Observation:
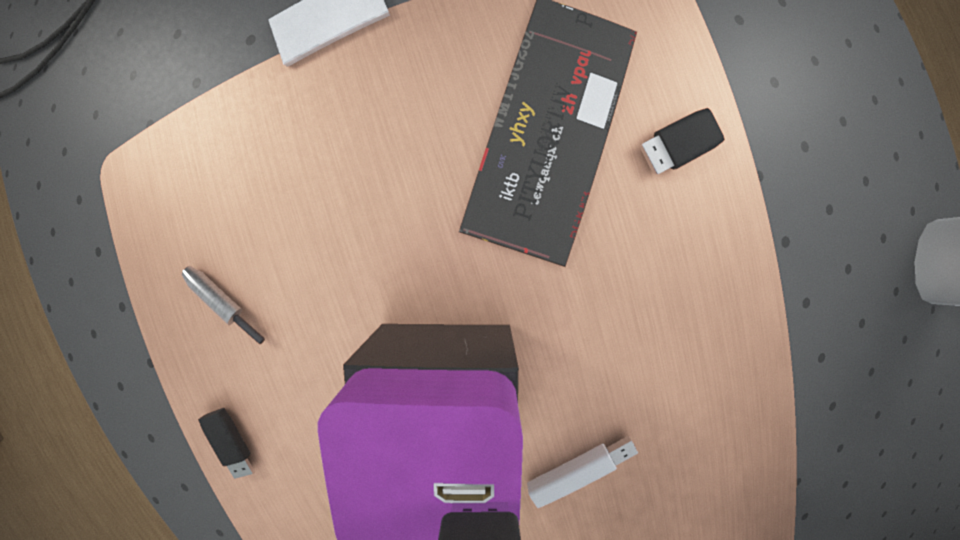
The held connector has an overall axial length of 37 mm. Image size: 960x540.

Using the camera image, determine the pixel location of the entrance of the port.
[464, 493]
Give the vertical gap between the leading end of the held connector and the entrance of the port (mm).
6.3 mm
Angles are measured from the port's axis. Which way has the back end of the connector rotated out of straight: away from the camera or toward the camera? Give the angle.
Toward the camera, 7°
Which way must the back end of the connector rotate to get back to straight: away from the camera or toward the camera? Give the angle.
Away from the camera, 7°
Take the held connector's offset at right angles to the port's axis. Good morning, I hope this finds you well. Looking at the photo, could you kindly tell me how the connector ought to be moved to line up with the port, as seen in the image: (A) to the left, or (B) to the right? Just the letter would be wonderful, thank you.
A
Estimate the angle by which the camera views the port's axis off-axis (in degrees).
35 degrees
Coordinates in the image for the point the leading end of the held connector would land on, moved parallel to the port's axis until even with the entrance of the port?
[480, 495]
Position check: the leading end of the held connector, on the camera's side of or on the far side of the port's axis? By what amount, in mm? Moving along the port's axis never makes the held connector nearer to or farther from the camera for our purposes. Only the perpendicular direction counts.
far side, 0.3 mm
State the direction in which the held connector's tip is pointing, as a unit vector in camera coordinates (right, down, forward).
[0.01, 0.01, 1.00]
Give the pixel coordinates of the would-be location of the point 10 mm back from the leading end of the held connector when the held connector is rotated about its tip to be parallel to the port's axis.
[479, 533]
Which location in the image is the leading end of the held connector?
[480, 509]
